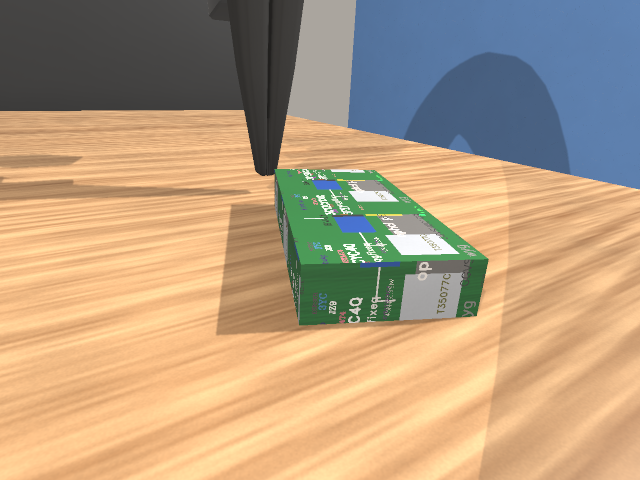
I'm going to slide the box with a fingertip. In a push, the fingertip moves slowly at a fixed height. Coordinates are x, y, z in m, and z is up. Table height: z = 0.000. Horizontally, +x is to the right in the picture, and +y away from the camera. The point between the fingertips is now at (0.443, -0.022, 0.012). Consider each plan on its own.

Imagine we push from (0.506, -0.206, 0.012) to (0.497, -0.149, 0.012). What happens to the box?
It slides along with almost no turn.

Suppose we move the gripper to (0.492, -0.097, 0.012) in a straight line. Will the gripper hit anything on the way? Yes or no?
Yes

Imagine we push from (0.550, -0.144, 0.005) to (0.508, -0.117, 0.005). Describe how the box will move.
It slides, and turns clockwise by about 10° (seen from above).

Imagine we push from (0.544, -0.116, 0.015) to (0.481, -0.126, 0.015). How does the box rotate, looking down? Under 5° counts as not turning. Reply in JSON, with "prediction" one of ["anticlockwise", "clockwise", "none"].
{"prediction": "clockwise"}

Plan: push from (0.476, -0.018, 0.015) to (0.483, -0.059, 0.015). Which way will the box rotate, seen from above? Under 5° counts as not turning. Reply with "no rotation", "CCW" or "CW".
no rotation

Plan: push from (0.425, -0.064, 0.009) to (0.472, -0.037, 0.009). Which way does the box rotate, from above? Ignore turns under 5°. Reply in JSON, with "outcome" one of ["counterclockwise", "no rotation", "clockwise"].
{"outcome": "clockwise"}
